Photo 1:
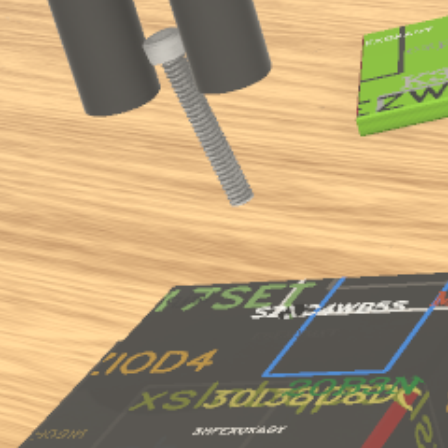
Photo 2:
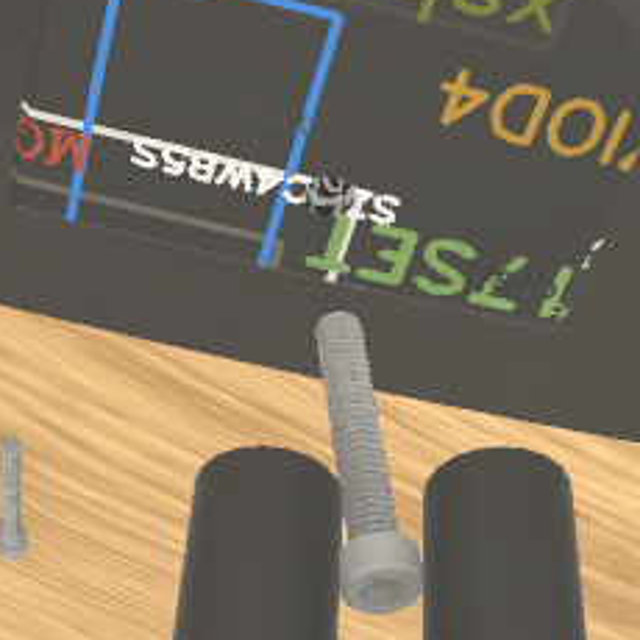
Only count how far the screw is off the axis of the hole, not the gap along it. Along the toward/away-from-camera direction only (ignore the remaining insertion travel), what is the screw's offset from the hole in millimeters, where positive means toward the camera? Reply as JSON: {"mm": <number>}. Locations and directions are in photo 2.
{"mm": 2.5}

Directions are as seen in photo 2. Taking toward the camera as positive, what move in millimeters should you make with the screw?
-2.5 mm

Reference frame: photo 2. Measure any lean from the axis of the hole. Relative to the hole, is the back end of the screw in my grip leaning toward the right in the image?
Yes

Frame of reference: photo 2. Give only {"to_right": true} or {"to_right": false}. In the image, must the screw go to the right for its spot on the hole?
{"to_right": false}

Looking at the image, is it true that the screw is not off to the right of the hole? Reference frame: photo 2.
No
